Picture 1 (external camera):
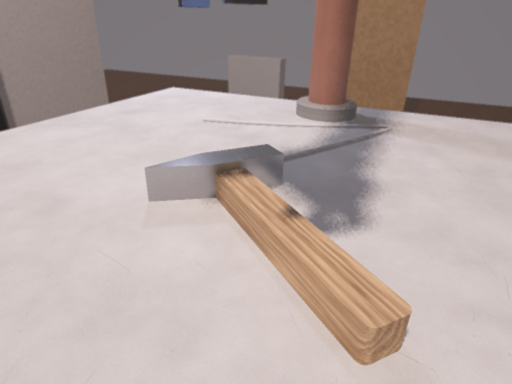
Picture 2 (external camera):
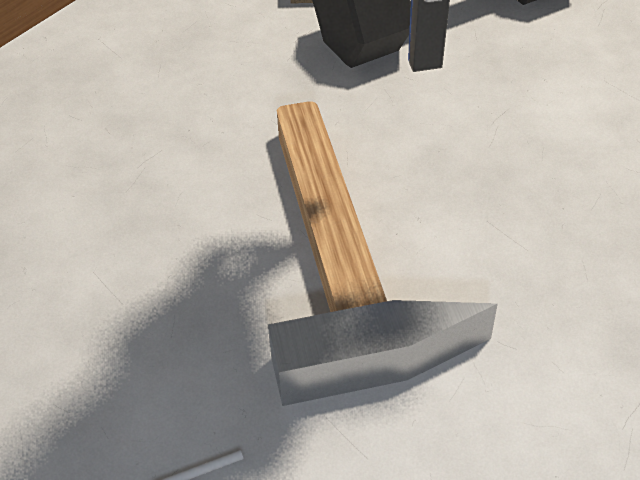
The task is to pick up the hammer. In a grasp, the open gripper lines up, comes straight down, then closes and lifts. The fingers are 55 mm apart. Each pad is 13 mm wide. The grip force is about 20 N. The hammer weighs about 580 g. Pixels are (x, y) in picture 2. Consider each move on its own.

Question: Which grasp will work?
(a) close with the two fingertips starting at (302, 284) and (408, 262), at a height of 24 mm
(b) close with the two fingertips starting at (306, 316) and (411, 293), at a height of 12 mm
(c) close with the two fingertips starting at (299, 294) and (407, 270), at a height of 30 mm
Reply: (b)
